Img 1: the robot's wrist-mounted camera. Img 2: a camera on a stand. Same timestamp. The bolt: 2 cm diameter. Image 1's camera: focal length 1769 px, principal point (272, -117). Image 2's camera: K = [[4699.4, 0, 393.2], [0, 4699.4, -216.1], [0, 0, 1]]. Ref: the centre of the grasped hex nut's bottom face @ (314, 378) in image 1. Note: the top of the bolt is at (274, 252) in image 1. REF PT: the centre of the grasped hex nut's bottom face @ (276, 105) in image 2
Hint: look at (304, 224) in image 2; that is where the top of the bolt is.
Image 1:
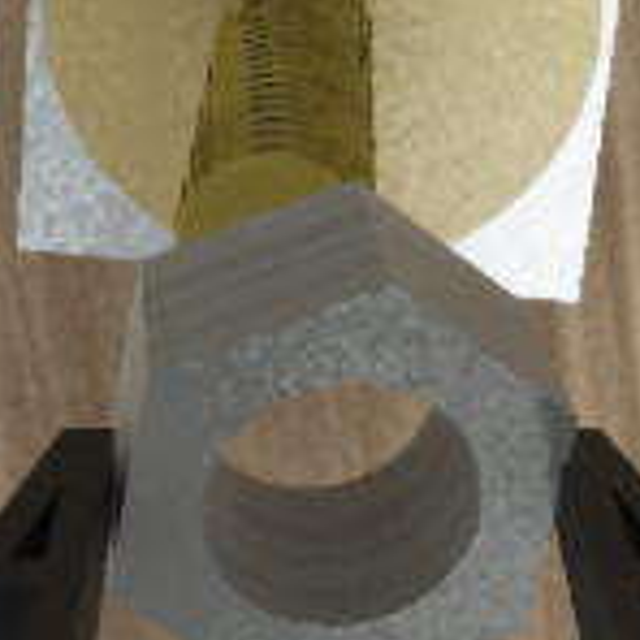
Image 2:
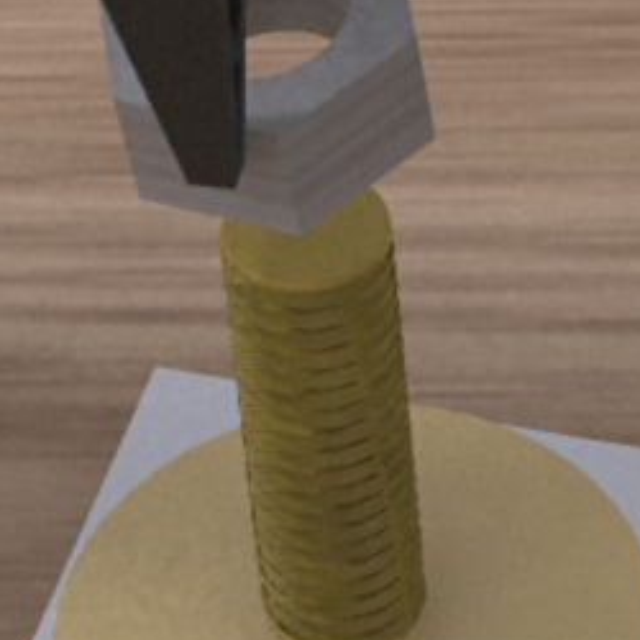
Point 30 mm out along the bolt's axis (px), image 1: (257, 427)
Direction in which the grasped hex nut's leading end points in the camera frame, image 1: [-0.10, -0.29, 0.95]
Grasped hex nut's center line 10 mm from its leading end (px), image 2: (262, 45)
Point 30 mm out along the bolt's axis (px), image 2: (283, 22)
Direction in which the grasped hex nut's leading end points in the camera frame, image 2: [0.13, 0.68, 0.72]
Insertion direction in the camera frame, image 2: [0.06, 0.78, 0.62]
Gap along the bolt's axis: 22 mm
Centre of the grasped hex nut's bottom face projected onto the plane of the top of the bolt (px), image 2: (292, 251)
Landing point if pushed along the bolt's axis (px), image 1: (320, 257)
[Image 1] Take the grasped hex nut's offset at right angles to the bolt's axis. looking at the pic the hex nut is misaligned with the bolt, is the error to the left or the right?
to the right
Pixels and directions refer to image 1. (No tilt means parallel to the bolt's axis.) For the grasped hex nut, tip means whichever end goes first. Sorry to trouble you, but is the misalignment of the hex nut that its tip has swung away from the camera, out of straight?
No
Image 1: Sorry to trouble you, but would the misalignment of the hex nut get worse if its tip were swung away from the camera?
No
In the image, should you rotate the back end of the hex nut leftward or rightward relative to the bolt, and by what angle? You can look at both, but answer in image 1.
Leftward, 8°
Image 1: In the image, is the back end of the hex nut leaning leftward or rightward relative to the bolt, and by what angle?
Rightward, 8°
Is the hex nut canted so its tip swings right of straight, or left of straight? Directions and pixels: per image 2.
Right
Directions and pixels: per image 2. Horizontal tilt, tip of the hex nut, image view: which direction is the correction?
Left
